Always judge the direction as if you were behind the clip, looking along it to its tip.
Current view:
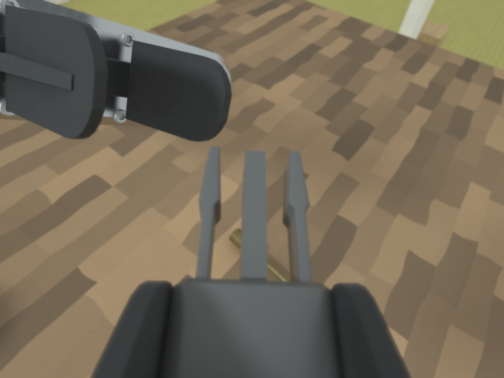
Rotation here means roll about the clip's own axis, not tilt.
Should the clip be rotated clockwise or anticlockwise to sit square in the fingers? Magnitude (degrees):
4° anticlockwise

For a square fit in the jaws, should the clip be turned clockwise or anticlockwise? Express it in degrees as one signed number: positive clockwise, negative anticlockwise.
-4
